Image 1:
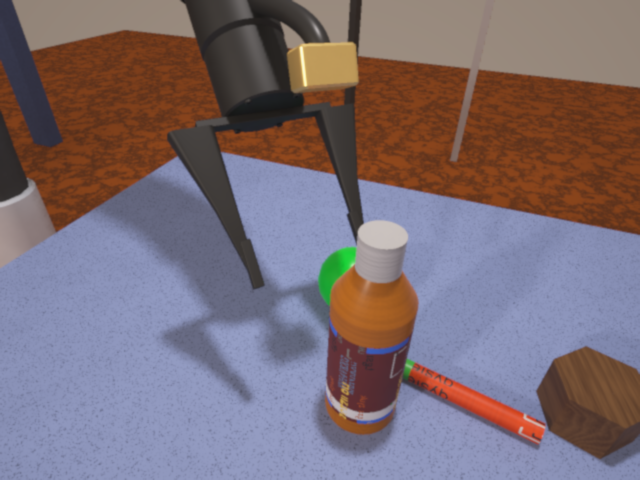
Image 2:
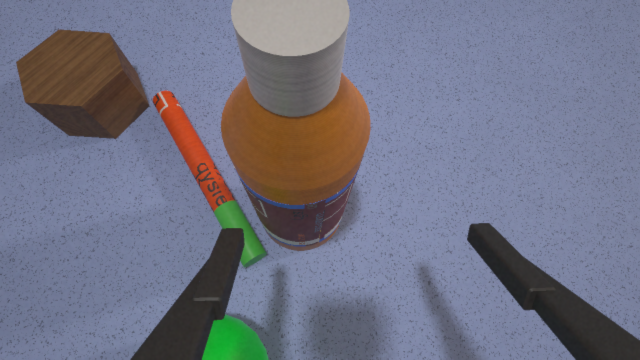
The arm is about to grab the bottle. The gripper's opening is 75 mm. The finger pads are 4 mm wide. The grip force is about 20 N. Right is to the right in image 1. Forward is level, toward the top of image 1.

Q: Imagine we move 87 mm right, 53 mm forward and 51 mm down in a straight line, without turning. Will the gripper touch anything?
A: No.
